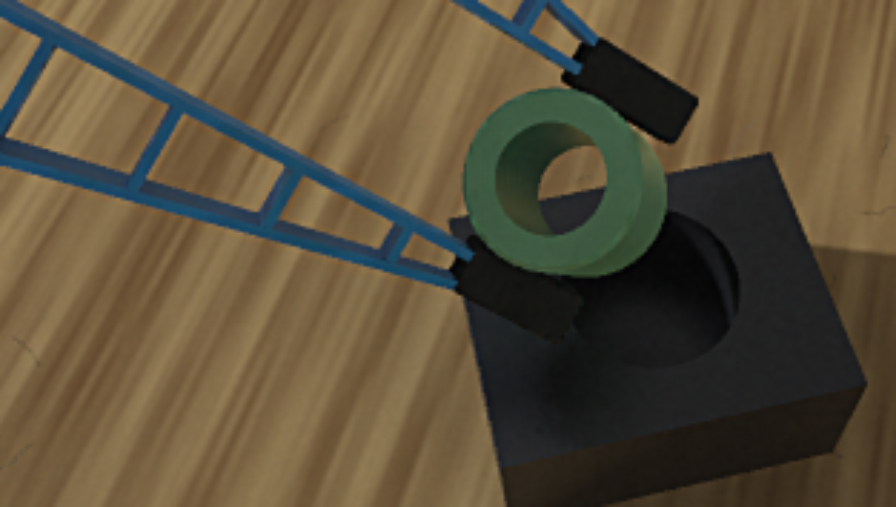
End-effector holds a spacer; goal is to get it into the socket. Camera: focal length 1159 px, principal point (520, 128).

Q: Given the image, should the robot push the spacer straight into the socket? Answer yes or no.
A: No. Swing the spacer's tail end 10 degrees right and 27 degrees away from the camera, pivoting on its lower end. Move the spacer 11.4 mm right and 7.3 mm towards the camera. Then push it straight in.
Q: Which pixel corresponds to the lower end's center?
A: (586, 195)
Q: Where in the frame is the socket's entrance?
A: (650, 284)
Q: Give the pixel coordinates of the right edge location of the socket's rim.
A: (740, 290)
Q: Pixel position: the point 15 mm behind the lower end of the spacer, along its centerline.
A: (567, 186)
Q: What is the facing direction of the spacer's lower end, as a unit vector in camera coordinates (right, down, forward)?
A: [0.25, 0.15, 0.96]
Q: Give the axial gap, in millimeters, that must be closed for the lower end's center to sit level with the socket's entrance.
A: 15.5 mm
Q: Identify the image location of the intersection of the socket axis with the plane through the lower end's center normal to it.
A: (655, 239)
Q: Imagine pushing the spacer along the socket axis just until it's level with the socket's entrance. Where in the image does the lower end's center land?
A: (586, 242)
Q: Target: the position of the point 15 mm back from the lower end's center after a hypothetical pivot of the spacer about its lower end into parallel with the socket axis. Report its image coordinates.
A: (587, 143)
